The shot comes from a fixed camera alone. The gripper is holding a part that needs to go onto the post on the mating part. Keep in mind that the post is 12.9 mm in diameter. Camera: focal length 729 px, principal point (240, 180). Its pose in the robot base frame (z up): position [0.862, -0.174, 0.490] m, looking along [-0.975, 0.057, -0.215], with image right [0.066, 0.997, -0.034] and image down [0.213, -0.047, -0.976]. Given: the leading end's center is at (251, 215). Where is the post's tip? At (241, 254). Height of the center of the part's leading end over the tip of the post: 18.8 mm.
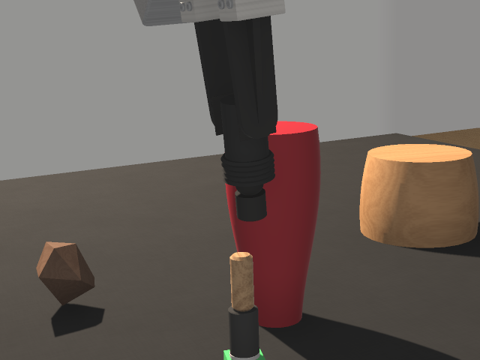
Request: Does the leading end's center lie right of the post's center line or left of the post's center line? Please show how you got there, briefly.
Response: Leading end at (251, 215), post at (241, 254)
Gap along the axis ≈ 18.8 mm
Pushed straight on, it lands at (252, 246)
Its miss has a component of 12.0 px right
Scale that way ≈ 1.75 px/mm
Offset = 12.0 / 1.75 = 6.9 mm
So: right
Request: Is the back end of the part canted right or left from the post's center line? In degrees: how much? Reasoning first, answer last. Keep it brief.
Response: Leading end at (251, 215)
30 mm back along its center line: (248, 166)
If it were straight, that would be at (250, 164)
The difference has a component of 2.4 px left
At about 1.78 px/mm, that's 2.4 / 1.78 = 1.3 mm
Its back end leans asin(1.3 / 30) = 2° that way, so its leading end points right
So: left, 2°
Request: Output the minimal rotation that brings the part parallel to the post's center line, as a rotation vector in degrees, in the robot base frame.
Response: [-3, -9, 0]
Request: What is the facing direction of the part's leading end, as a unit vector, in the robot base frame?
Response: [-0.15, 0.05, -0.99]
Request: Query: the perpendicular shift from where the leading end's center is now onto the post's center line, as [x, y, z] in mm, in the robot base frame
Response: [12.8, -7.7, 0.0]
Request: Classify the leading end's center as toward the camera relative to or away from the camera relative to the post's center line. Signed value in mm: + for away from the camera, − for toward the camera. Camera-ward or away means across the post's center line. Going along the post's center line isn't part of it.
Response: 13.3
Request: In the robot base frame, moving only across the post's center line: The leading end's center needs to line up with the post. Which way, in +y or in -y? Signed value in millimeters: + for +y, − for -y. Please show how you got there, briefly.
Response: Move right ≈ -6.9 mm, along [0.07, 1.00, 0.00]
Move away from the camera ≈ -13.3 mm, along [-1.00, 0.07, 0.00]
y: -6.9 × 1.0 + -13.3 × 0.07 = -7.8 mm
So: -7.8
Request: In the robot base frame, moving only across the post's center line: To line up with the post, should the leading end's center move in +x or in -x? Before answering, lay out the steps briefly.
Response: Move right ≈ -6.9 mm, along [0.07, 1.00, 0.00]
Move away from the camera ≈ -13.3 mm, along [-1.00, 0.07, 0.00]
x: -6.9 × 0.07 + -13.3 × -1.0 = 12.8 mm
So: +x
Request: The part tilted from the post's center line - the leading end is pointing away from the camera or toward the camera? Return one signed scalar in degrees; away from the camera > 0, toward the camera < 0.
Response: 9
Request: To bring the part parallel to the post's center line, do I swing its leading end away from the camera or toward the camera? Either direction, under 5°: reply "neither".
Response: toward
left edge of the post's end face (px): (232, 254)
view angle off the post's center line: 72°
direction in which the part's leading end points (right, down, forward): [0.08, 0.93, 0.36]
